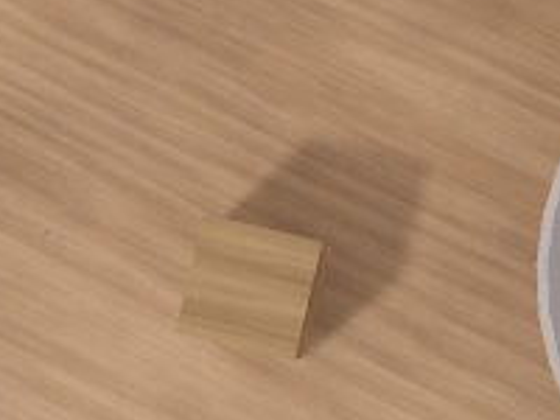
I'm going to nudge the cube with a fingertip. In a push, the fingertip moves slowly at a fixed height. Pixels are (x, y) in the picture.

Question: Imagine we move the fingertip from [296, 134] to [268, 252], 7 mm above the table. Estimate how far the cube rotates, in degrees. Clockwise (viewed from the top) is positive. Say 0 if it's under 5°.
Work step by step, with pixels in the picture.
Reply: In the picture, it goes mostly down.
The center of mass is at [255, 287]. Projected to the push's height, it's at [259, 288].
The push's line passes through the center of mass.
Pushing down, through the center of mass, slides it with almost no turn.
Answer: 0
